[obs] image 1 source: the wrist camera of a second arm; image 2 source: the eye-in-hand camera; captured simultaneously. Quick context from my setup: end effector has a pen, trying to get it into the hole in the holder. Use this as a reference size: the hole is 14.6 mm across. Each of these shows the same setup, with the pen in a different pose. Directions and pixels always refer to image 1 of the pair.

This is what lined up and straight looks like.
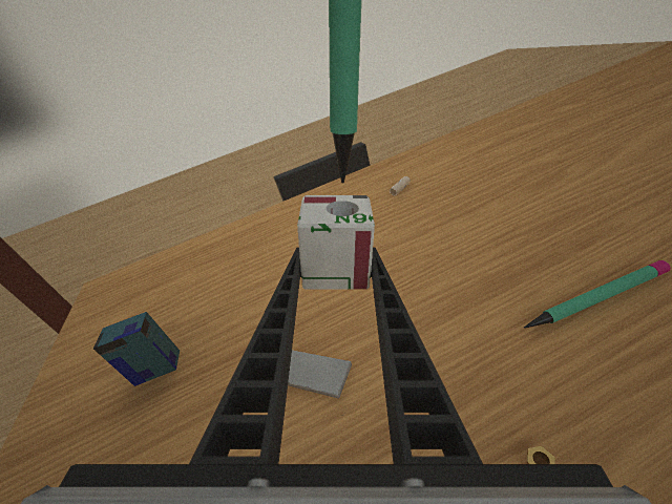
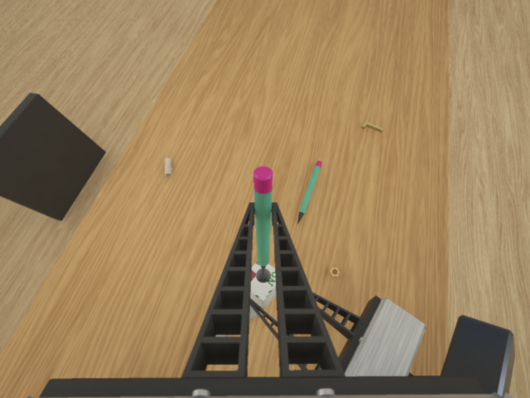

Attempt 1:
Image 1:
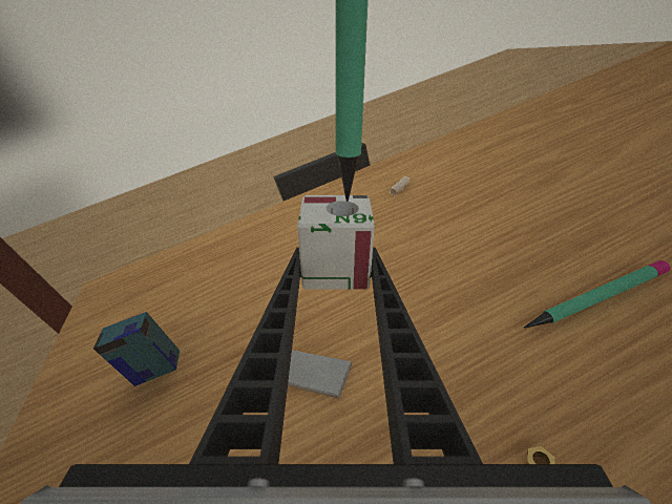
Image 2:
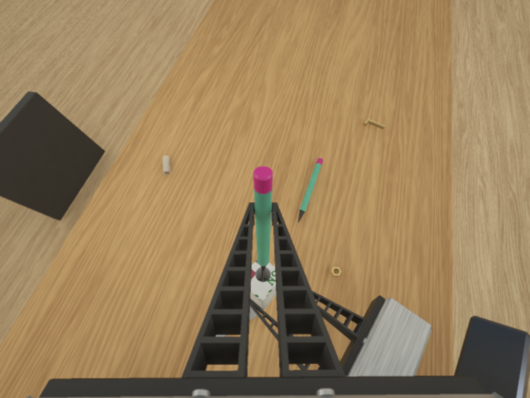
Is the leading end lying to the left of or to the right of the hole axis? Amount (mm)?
Right, 2.0 mm
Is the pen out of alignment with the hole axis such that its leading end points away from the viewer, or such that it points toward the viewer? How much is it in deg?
0.0°
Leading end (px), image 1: [347, 200]
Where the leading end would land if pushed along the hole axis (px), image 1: [347, 206]

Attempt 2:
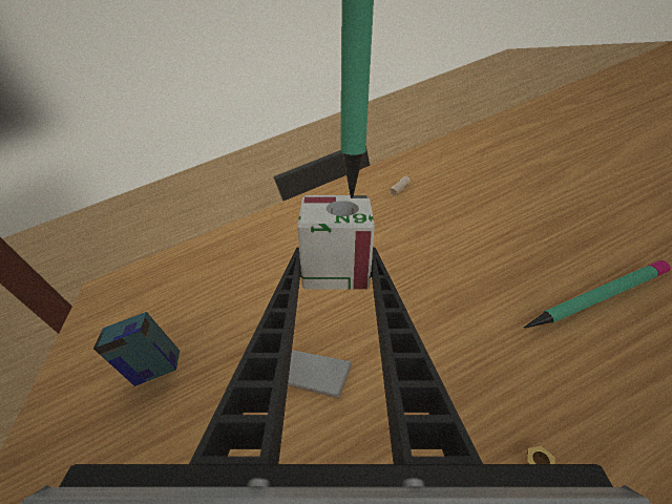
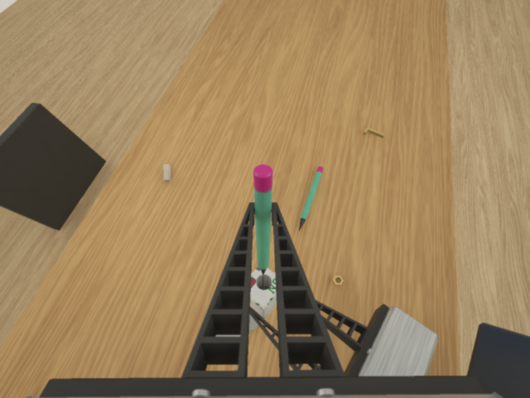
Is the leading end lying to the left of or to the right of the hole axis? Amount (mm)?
Right, 4.0 mm
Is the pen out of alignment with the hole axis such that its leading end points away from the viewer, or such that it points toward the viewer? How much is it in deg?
0.0°
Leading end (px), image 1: [351, 198]
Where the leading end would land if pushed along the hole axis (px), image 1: [351, 203]

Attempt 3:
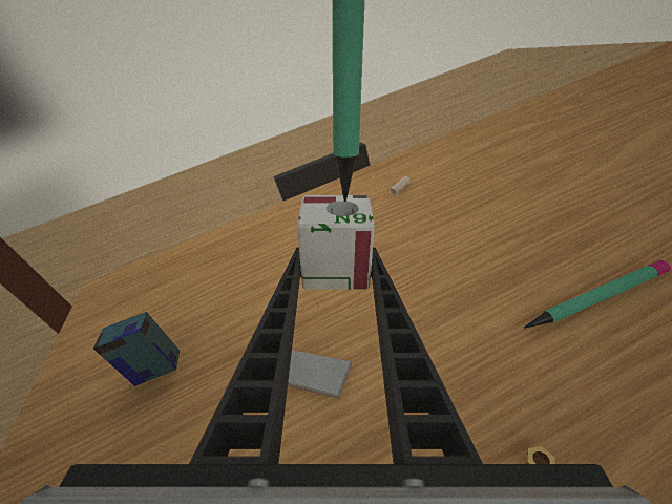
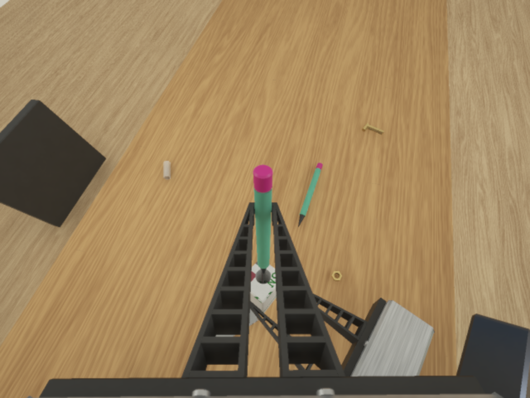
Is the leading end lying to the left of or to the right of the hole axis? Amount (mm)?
Right, 1.2 mm
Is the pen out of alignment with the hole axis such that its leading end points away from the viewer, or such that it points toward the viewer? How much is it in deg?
Toward, 0.1°
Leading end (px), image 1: [345, 201]
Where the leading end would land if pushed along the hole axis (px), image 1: [345, 207]

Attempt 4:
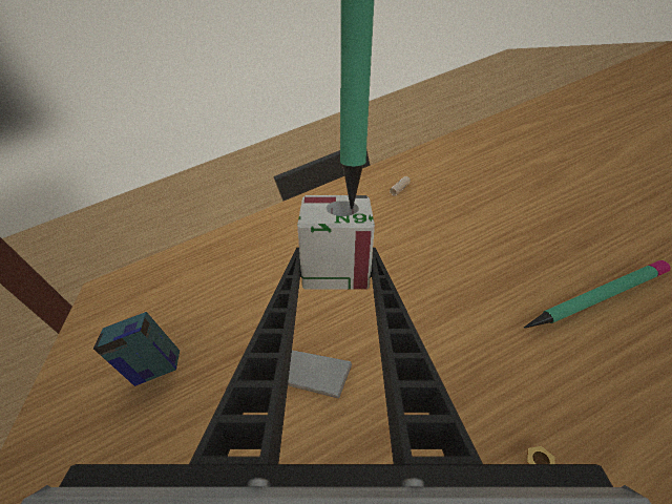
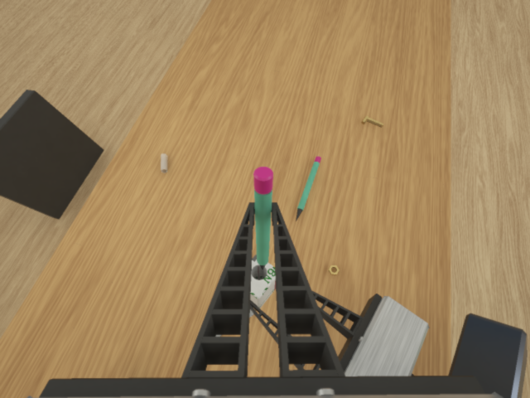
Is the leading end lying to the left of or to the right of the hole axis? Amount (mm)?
Right, 4.1 mm
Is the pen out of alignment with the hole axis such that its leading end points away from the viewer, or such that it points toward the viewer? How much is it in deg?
Away, 0.5°
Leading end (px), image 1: [351, 208]
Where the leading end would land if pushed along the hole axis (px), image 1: [351, 208]

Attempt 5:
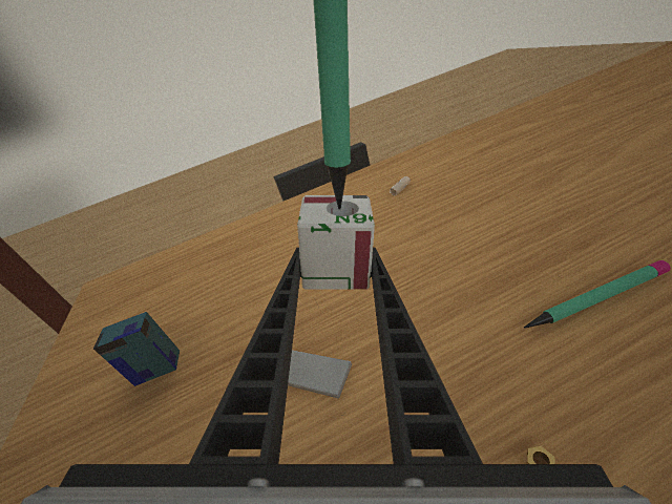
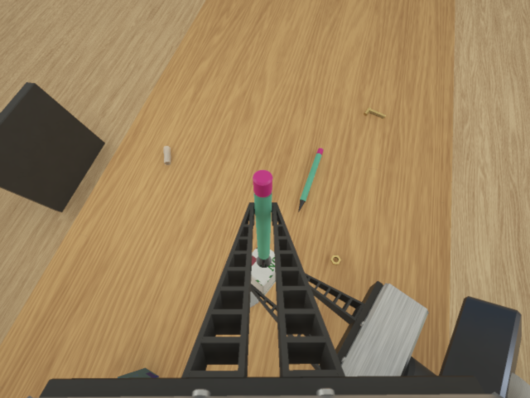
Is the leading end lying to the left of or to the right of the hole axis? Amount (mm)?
Left, 1.3 mm
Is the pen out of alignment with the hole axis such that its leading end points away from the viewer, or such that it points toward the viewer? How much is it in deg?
Away, 1.9°
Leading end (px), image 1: [339, 208]
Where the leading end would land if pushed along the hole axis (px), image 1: [339, 209]
